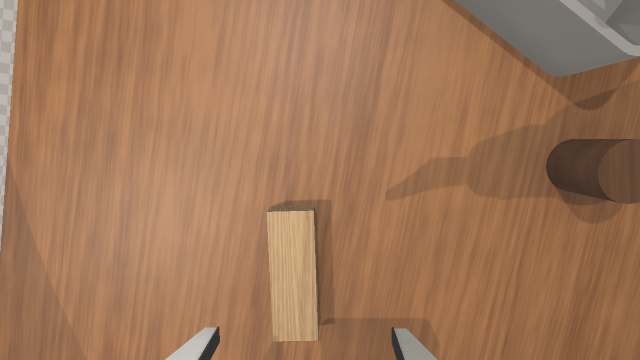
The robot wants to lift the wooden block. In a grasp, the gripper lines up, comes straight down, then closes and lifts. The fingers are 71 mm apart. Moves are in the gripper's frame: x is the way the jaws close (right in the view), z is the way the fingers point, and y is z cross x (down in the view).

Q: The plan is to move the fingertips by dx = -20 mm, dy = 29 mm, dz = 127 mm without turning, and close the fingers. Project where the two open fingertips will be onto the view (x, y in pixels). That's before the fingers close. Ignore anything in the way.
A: (245, 280) and (336, 280)

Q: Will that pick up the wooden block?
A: No.

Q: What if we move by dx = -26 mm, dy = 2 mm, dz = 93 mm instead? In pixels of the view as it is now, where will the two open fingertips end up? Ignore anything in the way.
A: (223, 262) and (328, 263)

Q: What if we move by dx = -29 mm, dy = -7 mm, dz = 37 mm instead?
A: (184, 281) and (322, 282)
